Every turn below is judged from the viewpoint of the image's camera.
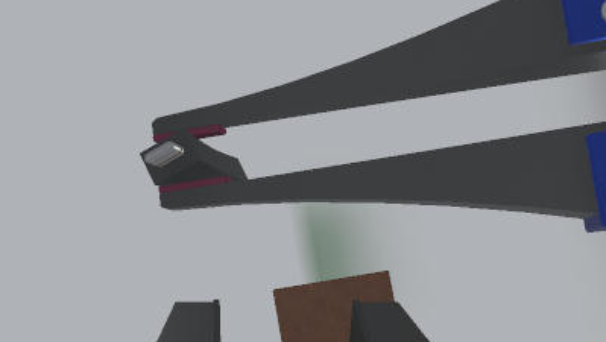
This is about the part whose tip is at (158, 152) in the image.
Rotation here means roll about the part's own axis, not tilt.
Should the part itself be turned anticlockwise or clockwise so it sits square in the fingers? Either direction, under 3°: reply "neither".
clockwise

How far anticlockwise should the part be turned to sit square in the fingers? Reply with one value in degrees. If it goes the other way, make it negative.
-20
